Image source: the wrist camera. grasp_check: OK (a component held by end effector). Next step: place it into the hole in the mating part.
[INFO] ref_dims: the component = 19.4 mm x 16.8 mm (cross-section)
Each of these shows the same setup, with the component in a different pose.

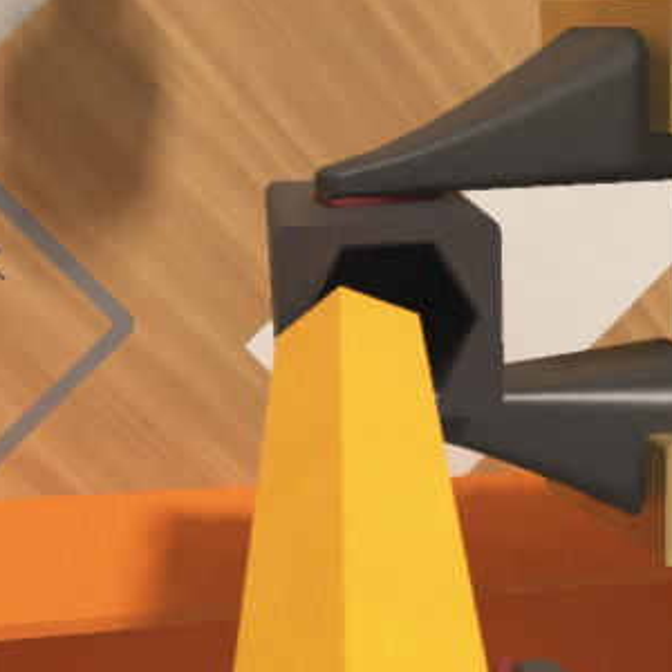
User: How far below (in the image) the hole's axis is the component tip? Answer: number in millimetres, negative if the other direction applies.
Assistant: 4.2
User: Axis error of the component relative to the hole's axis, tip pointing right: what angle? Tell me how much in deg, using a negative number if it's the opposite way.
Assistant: 3
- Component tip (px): (354, 365)
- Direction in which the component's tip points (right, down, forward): [-0.06, -0.35, 0.93]

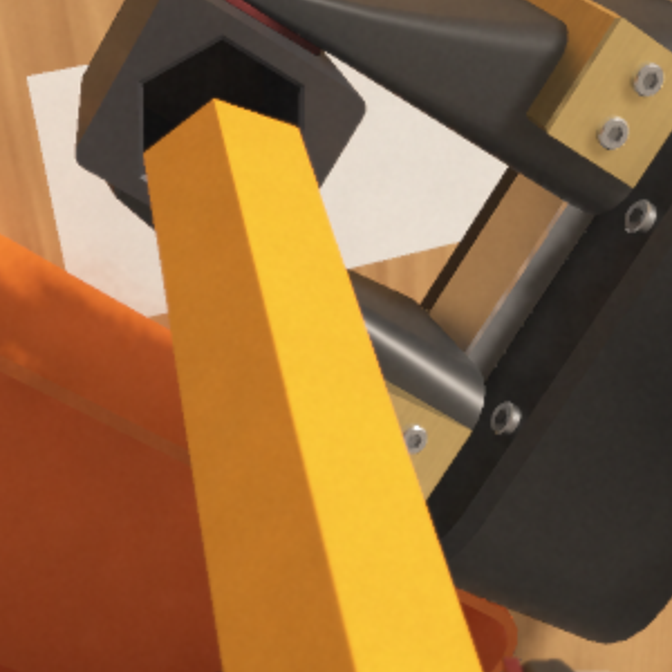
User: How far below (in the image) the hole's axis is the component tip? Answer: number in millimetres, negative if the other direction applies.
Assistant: 2.3
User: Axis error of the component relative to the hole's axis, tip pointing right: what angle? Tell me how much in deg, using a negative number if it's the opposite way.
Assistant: -2
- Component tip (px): (228, 181)
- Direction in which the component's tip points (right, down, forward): [-0.21, -0.59, 0.78]
